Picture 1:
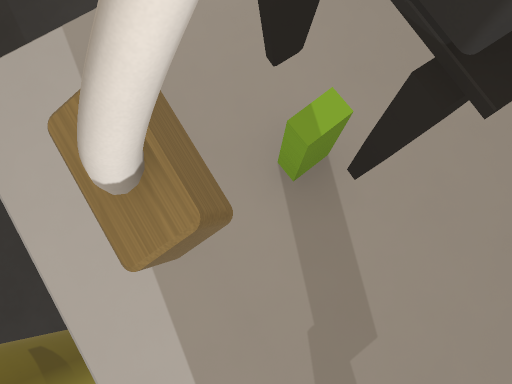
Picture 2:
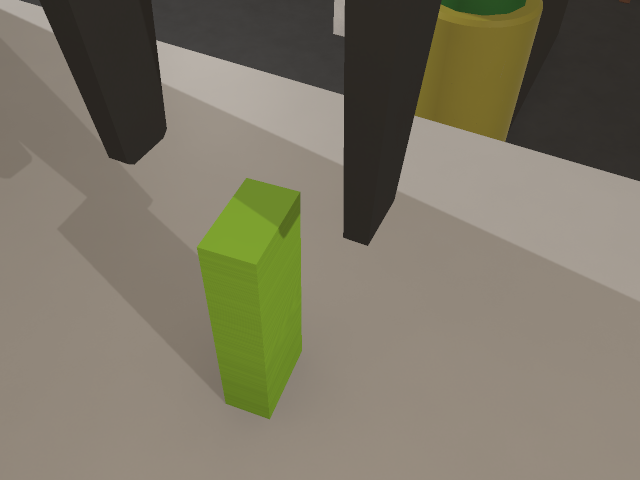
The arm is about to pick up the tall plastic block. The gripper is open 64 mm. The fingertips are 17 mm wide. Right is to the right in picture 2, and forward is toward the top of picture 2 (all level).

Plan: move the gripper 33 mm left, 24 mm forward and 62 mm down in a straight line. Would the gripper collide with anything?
Yes.
